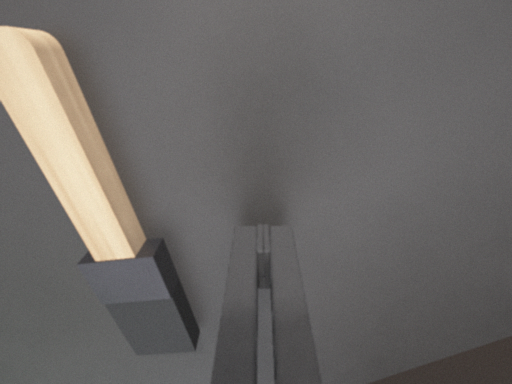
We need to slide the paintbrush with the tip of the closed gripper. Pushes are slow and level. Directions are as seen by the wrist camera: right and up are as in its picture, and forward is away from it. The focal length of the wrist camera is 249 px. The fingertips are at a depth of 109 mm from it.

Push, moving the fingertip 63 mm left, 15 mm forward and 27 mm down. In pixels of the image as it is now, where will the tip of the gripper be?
[136, 290]

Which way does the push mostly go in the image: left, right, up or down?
left

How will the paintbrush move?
It slides, and turns clockwise by about 20° (seen from above).

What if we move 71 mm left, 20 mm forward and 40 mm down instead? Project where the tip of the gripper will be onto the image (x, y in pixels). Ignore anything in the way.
[124, 312]
